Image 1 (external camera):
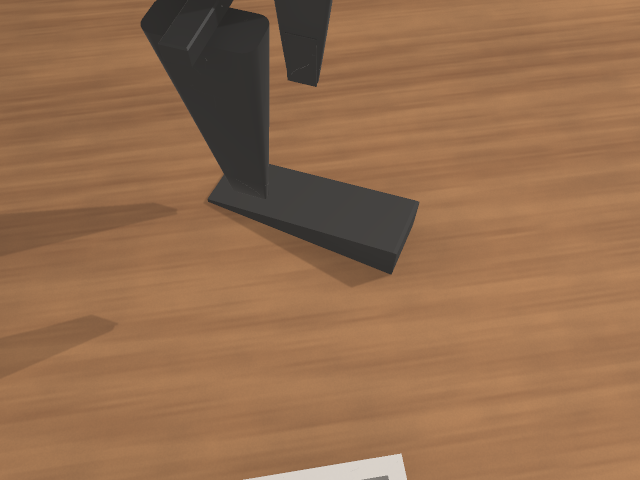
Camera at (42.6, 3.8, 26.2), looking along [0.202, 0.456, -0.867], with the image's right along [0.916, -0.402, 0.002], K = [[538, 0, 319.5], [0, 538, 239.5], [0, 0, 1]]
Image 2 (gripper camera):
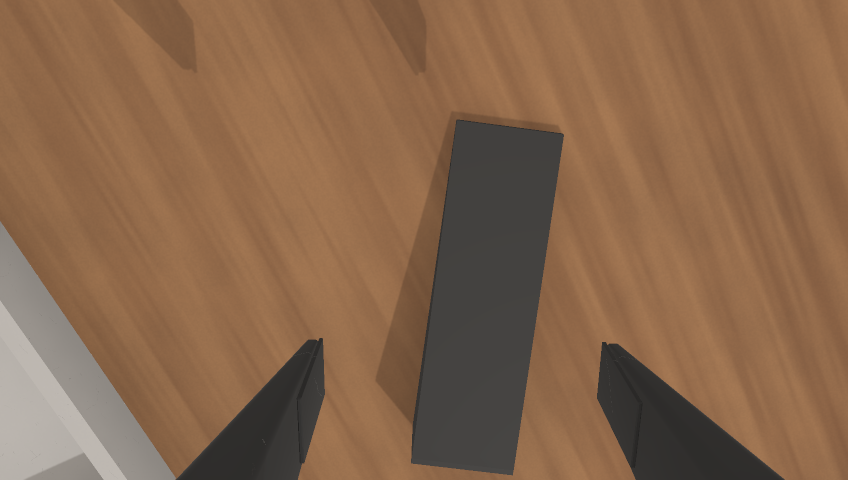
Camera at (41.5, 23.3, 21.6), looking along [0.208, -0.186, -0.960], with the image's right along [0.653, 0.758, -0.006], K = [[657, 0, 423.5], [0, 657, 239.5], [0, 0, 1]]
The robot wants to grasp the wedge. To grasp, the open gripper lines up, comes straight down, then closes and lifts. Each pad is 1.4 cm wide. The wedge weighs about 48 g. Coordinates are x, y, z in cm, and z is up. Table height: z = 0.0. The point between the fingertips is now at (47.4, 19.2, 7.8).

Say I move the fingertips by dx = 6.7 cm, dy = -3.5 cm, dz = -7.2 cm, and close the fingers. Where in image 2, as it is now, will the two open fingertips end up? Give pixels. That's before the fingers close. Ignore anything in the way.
(408, 457) and (581, 460)

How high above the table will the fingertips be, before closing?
0.6 cm

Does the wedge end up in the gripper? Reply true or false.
false

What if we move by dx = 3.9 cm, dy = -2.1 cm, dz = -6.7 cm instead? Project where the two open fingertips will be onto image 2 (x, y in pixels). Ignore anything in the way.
(384, 390) and (568, 392)

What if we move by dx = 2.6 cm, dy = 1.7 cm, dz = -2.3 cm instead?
(450, 356) and (688, 359)

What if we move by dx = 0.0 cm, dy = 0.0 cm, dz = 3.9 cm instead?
(290, 469) and (654, 474)

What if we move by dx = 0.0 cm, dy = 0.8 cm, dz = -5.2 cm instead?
(368, 272) and (576, 275)
